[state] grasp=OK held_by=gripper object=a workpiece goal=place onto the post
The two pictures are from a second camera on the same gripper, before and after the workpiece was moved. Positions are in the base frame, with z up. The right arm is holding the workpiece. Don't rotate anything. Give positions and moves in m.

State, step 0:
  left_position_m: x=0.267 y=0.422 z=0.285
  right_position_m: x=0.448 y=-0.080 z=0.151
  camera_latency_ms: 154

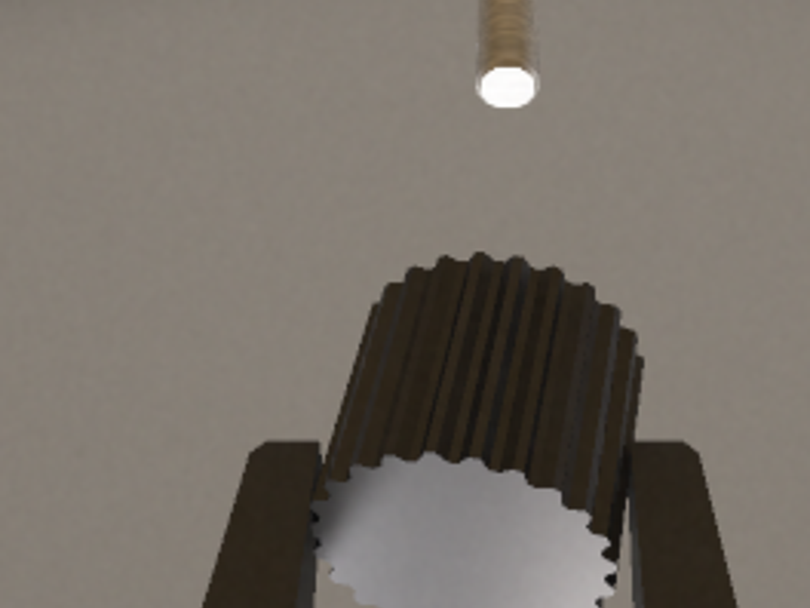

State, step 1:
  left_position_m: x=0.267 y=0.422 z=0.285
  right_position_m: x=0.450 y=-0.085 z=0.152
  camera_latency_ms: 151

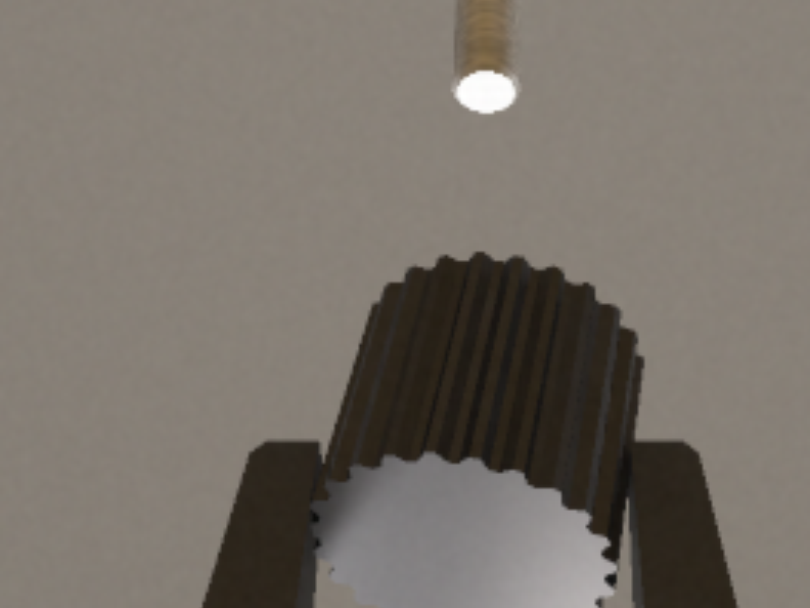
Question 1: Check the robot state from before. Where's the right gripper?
x=0.450 y=-0.085 z=0.152
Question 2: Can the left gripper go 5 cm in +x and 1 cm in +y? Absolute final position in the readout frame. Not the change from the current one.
x=0.317 y=0.432 z=0.285
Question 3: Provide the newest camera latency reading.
151 ms
